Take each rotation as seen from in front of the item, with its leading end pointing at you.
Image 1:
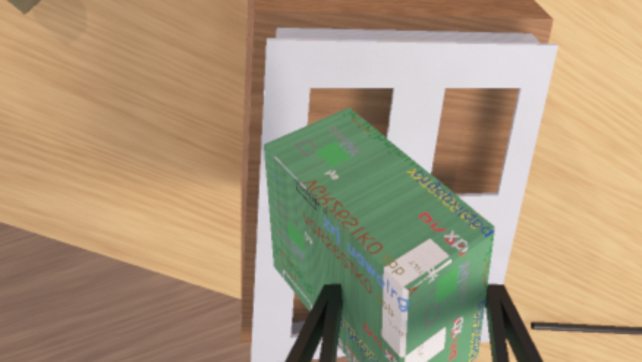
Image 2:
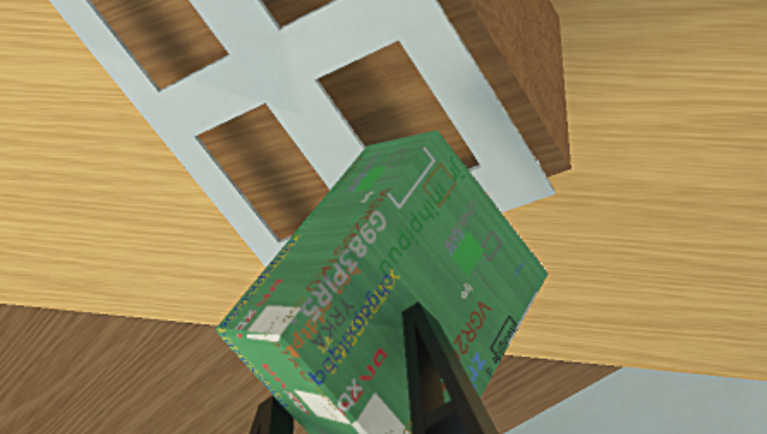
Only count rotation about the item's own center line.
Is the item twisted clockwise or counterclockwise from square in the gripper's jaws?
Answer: counterclockwise

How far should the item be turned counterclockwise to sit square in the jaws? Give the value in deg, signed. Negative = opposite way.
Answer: -3
